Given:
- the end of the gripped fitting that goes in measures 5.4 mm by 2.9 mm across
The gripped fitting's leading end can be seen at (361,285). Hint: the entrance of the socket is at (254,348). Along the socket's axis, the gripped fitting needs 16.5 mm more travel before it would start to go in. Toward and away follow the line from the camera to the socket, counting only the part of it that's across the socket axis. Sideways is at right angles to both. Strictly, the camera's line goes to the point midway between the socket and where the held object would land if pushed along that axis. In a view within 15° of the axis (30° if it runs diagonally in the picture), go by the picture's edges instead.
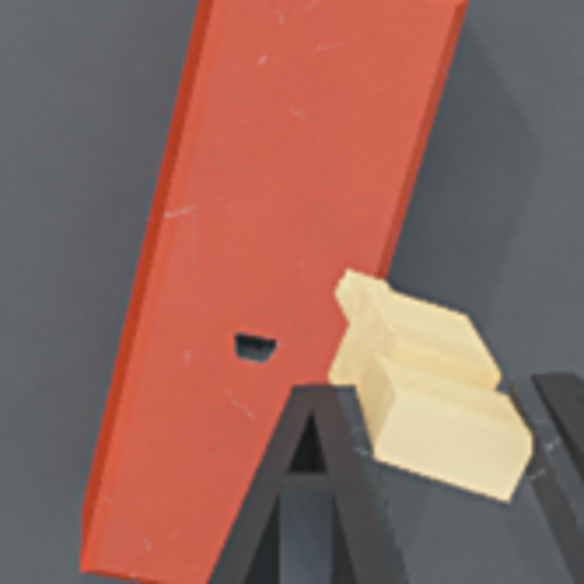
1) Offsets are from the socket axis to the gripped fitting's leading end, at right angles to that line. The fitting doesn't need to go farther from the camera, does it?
Yes, it does.

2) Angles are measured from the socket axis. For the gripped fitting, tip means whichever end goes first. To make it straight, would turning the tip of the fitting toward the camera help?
Yes

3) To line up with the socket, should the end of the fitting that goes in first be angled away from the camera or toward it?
toward

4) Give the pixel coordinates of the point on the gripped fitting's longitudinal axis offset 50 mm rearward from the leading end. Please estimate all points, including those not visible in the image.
(443,431)

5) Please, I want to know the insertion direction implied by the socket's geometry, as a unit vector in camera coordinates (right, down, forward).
[0.05, -0.40, 0.91]

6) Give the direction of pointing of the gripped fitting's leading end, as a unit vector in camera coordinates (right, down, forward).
[0.05, -0.37, 0.93]

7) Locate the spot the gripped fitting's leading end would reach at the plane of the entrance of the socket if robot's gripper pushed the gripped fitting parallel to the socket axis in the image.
(343,245)

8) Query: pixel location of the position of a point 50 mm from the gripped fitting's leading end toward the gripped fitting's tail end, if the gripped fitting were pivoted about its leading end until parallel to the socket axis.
(436,451)
